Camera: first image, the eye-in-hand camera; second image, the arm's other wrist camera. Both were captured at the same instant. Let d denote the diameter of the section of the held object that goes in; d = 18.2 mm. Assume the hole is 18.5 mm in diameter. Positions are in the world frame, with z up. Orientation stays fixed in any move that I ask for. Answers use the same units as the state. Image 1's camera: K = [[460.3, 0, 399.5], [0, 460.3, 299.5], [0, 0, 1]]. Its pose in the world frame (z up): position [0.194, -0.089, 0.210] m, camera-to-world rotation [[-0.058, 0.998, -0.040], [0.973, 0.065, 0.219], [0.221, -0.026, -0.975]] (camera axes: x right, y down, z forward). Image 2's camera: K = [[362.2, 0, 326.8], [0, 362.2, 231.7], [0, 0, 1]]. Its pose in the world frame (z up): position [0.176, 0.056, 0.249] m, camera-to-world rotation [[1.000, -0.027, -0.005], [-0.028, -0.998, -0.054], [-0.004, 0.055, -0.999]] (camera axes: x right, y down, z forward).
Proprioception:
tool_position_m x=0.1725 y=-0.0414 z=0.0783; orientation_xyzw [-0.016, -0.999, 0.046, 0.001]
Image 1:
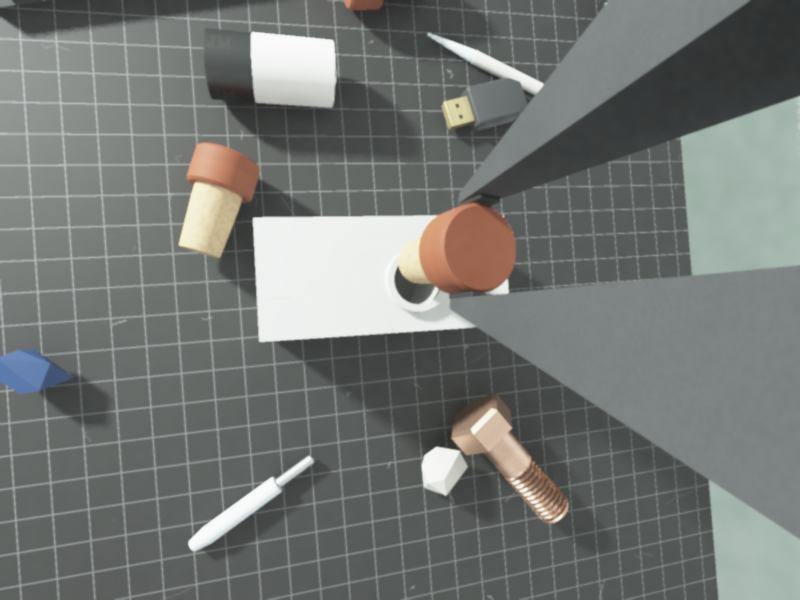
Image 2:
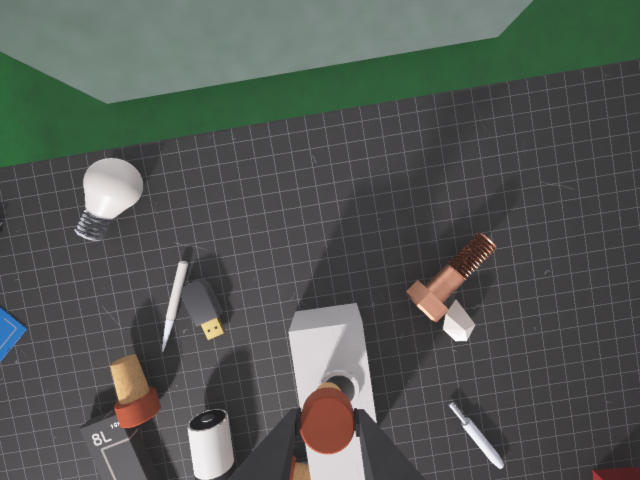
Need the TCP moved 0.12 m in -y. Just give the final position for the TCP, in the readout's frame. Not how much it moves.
x=0.1725 y=-0.1614 z=0.0783
